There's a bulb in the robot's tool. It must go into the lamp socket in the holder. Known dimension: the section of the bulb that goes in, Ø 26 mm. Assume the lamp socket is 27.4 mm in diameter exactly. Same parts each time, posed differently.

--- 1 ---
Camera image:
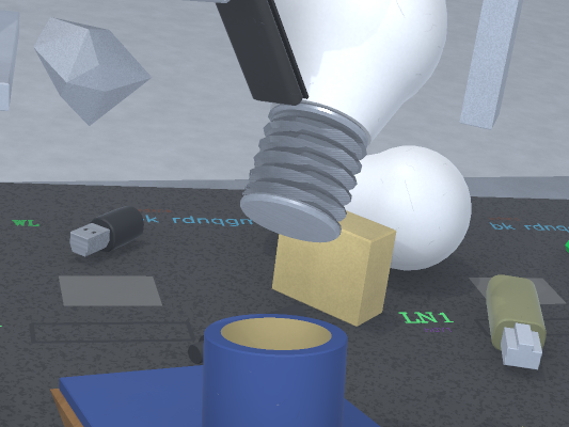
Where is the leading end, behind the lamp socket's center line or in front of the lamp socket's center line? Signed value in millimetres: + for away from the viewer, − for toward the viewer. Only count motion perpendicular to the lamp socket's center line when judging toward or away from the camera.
-1.6
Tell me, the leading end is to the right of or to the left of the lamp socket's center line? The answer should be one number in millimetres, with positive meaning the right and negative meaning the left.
+1.9
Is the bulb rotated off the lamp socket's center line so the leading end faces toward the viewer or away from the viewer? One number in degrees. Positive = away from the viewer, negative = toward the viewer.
-29
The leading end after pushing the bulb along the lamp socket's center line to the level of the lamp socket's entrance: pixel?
(283, 335)

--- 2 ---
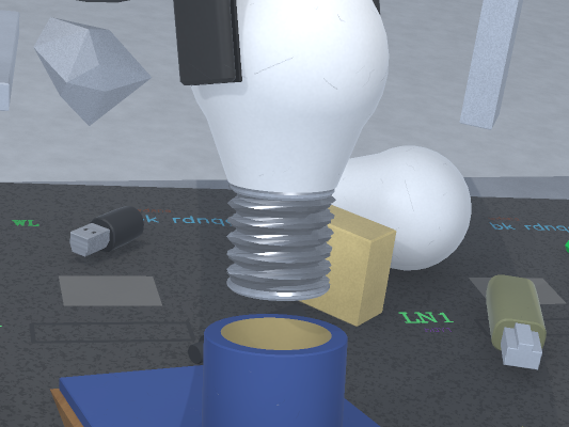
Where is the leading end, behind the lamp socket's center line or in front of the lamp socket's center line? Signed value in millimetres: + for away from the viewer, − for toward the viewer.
0.0
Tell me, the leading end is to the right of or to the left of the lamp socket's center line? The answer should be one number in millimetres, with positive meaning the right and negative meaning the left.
0.0
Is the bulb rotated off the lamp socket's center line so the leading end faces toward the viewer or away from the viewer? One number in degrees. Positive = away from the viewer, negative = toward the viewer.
0
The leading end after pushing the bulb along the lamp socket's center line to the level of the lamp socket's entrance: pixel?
(276, 333)

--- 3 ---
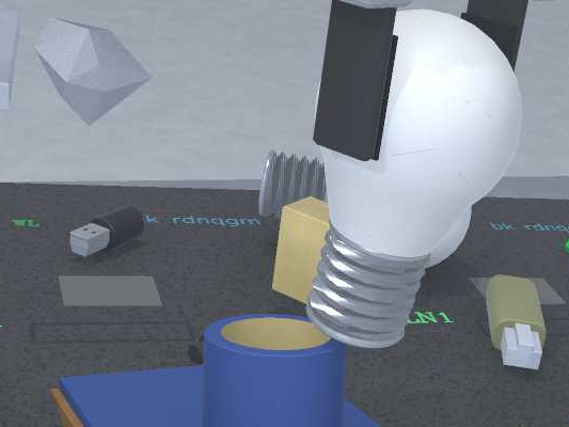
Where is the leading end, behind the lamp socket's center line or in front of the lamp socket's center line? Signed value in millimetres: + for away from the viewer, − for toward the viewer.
+0.8
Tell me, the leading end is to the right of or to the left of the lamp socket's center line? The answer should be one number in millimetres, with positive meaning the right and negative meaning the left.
+19.0
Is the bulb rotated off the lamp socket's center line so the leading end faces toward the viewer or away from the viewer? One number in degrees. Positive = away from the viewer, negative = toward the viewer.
+13
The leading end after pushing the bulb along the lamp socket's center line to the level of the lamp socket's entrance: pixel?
(353, 336)

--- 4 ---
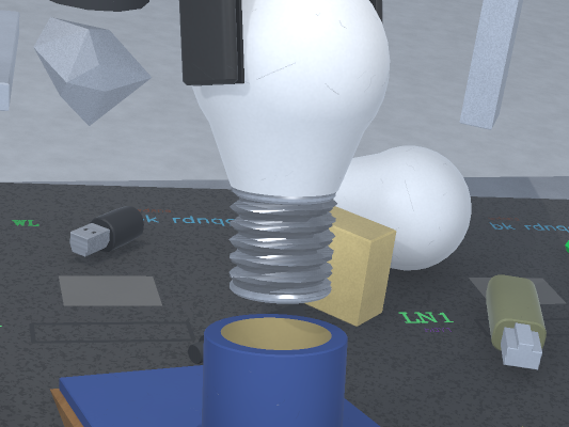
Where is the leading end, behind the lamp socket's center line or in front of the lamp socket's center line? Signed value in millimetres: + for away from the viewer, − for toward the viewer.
+2.4
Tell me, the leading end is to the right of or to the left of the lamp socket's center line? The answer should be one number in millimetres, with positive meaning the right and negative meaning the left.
+0.5
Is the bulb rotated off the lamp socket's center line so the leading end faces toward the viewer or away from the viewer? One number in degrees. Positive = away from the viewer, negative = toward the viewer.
0
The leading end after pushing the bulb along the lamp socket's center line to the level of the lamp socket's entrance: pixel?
(278, 330)

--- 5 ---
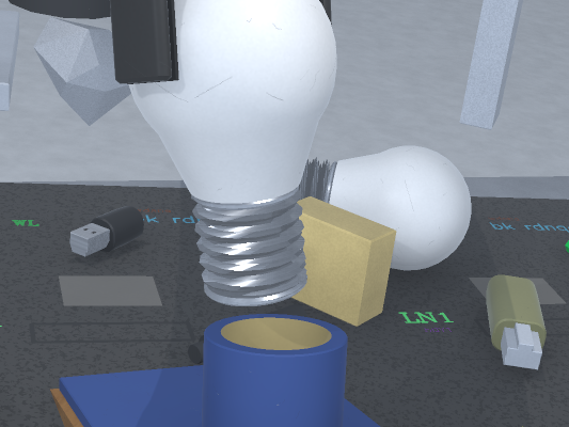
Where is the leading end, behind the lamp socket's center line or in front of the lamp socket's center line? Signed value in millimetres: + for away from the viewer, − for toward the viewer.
-1.3
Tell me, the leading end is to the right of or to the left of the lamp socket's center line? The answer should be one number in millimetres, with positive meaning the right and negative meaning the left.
-5.4
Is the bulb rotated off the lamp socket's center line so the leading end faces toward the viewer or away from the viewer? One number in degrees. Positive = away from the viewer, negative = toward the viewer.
+9
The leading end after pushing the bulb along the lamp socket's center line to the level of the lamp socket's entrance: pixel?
(254, 333)

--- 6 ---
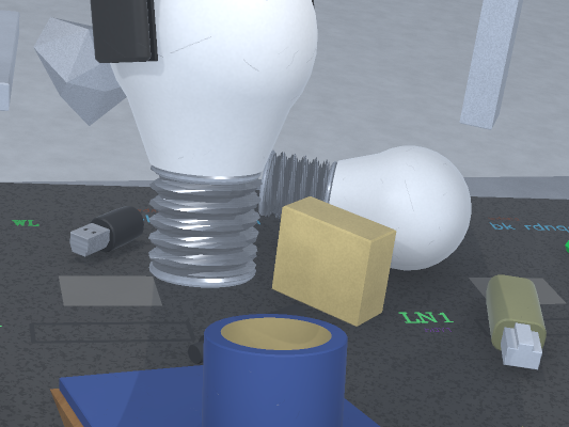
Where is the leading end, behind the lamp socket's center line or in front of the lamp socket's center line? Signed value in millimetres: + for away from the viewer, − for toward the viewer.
-5.6
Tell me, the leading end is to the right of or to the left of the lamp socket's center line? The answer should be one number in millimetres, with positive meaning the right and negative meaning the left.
-18.2
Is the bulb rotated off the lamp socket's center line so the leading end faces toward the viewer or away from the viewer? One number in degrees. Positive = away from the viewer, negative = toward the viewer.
+2
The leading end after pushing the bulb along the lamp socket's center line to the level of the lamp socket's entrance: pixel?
(200, 337)
